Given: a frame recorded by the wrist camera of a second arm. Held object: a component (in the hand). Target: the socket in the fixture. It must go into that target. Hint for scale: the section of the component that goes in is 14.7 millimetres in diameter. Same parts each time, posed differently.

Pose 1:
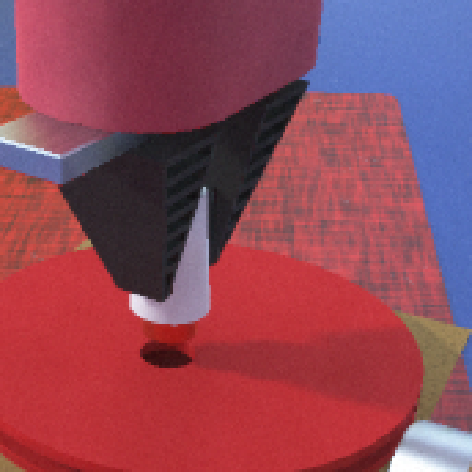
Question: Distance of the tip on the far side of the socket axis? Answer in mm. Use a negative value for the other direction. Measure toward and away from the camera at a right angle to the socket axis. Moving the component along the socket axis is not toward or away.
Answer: 0
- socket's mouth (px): (167, 353)
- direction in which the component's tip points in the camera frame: [-0.09, 0.81, 0.58]

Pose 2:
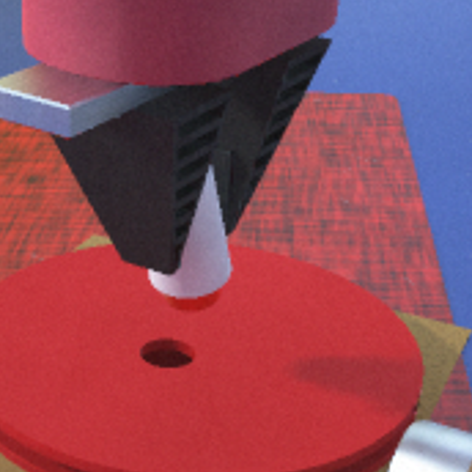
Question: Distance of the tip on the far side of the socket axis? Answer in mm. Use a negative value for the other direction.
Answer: -3
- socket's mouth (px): (167, 353)
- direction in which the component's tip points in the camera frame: [0.04, 0.65, 0.76]

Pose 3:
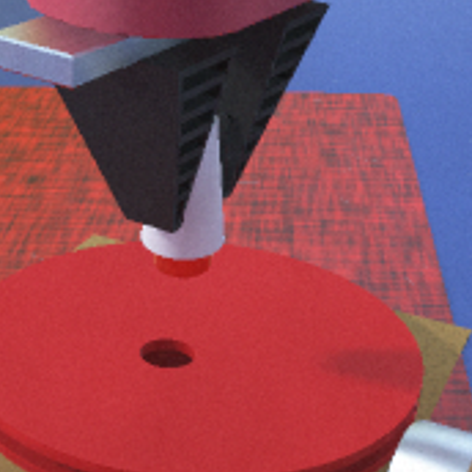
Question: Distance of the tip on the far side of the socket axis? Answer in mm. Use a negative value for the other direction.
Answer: 1
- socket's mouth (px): (167, 353)
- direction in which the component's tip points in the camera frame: [-0.06, 0.74, 0.67]

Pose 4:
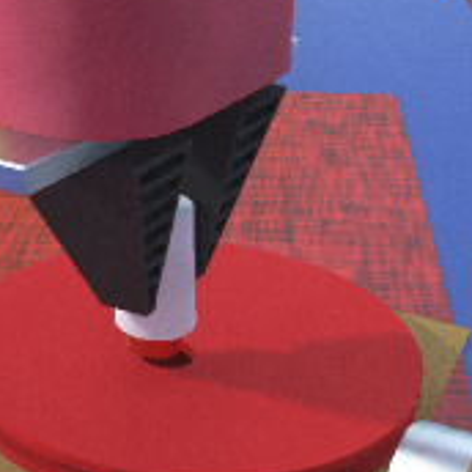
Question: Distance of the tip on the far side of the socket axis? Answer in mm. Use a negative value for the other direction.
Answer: -5
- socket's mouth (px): (167, 353)
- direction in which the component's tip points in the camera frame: [-0.10, 0.79, 0.61]

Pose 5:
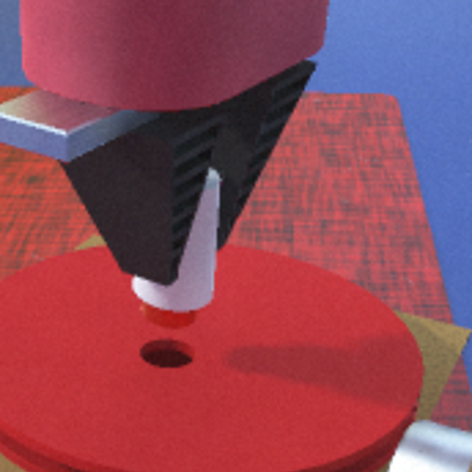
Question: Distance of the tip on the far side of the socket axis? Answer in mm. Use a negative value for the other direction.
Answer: 0
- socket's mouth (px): (167, 353)
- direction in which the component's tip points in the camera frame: [-0.17, 0.76, 0.63]
